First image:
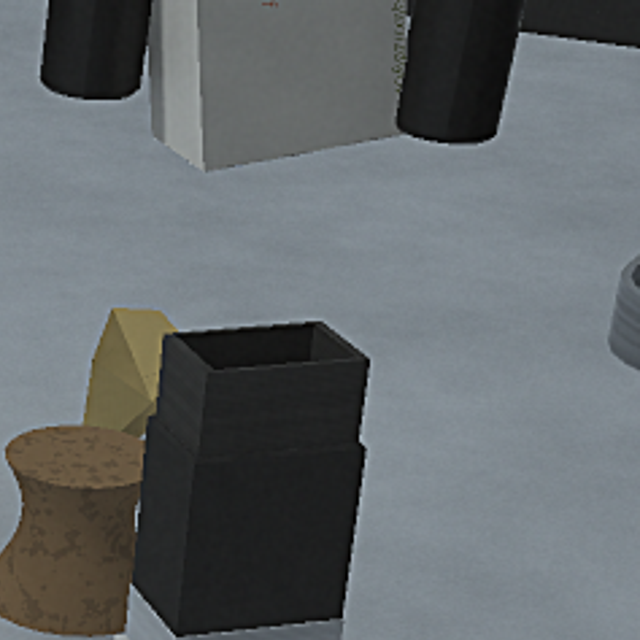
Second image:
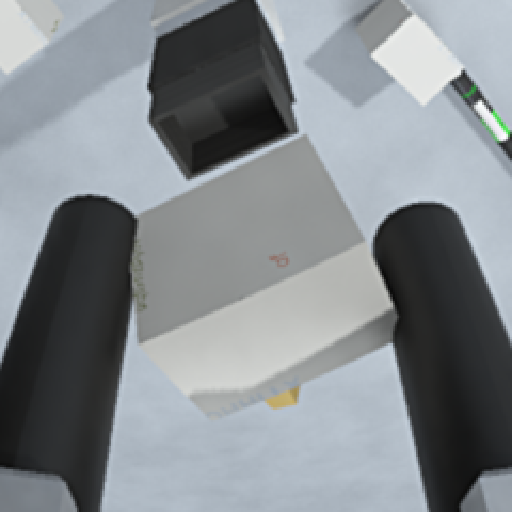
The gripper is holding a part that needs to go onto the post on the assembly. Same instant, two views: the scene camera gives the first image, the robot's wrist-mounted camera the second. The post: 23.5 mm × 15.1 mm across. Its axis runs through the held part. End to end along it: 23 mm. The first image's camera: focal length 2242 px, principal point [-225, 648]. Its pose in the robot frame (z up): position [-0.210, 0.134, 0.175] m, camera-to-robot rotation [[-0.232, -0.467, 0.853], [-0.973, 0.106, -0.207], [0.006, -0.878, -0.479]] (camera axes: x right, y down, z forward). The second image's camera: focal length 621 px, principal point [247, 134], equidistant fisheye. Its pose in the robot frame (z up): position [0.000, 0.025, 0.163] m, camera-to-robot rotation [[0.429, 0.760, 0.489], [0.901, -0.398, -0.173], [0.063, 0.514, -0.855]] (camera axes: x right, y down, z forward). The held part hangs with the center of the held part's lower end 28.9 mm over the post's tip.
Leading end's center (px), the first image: [276, 136]
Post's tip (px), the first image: [265, 346]
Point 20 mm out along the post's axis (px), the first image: [282, 202]
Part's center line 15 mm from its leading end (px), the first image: [273, 19]
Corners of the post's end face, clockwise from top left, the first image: [163, 333], [321, 320], [370, 359], [206, 373]
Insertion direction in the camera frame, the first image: [-0.01, 0.88, 0.48]
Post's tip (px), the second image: [224, 126]
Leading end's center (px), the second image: [242, 222]
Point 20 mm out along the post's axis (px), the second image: [228, 191]
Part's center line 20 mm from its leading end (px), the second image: [274, 324]
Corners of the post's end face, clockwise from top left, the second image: [147, 121], [265, 66], [299, 132], [187, 181]
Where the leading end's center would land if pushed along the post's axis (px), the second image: [233, 121]
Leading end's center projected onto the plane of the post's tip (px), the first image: [252, 347]

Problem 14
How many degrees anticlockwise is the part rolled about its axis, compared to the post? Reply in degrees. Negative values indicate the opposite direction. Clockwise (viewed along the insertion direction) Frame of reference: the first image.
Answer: -2

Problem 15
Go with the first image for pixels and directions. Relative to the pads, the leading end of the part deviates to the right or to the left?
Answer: Right

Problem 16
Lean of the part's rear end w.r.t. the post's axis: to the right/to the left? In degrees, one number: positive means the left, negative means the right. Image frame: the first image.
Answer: 8

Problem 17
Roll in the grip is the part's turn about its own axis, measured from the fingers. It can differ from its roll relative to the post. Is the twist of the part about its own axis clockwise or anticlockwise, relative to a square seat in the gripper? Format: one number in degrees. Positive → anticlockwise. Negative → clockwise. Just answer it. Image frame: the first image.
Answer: 26
